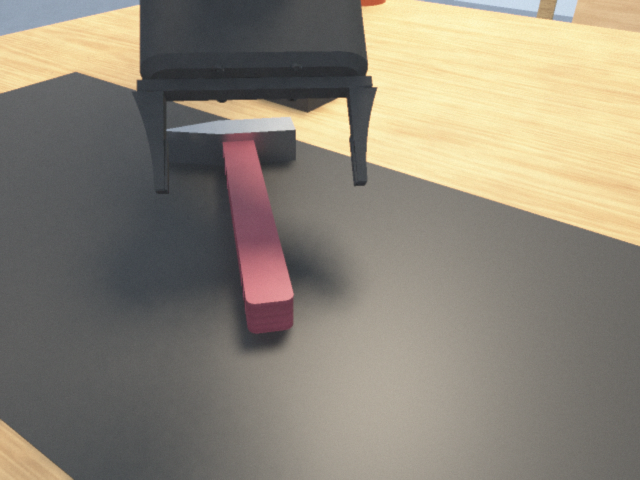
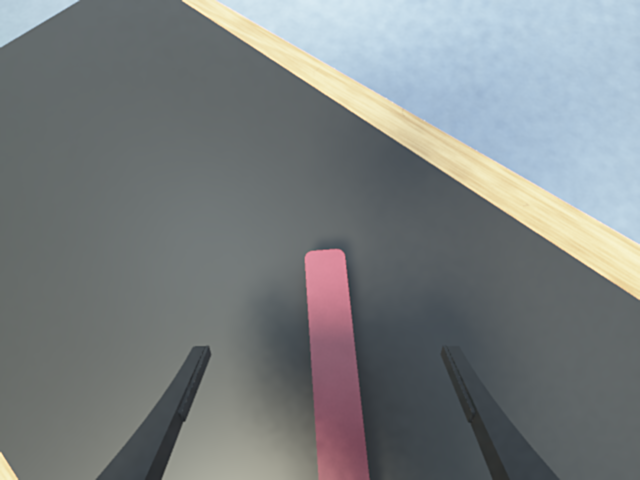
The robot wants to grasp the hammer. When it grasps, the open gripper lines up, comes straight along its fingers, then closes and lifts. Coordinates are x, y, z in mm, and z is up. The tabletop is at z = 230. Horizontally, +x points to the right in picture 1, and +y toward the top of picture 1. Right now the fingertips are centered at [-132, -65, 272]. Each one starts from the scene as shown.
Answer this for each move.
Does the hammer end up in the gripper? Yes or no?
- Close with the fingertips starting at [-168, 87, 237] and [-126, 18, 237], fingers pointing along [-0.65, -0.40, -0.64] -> Yes
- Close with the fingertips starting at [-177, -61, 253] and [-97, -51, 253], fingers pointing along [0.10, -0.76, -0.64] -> No
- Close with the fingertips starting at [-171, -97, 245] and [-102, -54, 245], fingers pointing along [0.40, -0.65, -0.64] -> No
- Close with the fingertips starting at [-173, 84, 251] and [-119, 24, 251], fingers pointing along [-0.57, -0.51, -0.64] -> No
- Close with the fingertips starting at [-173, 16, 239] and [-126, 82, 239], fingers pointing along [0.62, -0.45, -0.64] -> Yes
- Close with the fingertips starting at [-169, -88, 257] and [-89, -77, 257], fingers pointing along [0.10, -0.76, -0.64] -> No
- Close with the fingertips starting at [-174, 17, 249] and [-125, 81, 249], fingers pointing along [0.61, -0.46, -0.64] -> No
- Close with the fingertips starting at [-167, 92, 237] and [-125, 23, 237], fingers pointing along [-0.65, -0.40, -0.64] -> Yes
